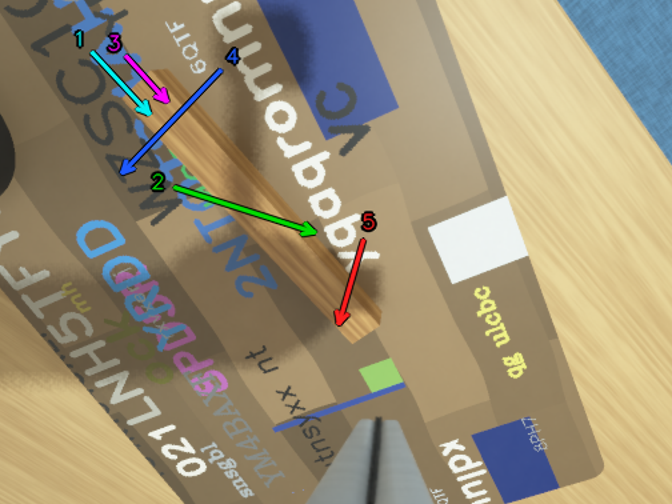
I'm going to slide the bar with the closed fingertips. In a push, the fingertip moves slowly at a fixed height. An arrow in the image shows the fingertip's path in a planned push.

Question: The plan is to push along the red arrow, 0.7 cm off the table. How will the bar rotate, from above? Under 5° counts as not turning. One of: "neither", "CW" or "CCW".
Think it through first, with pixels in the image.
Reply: The push goes from (363, 240) to (339, 323).
In the image, it goes mostly down.
The center of mass is at (267, 217).
The push's line passes right of the center of mass.
Pushing down, right of the center of mass, turns it clockwise.
Answer: CW
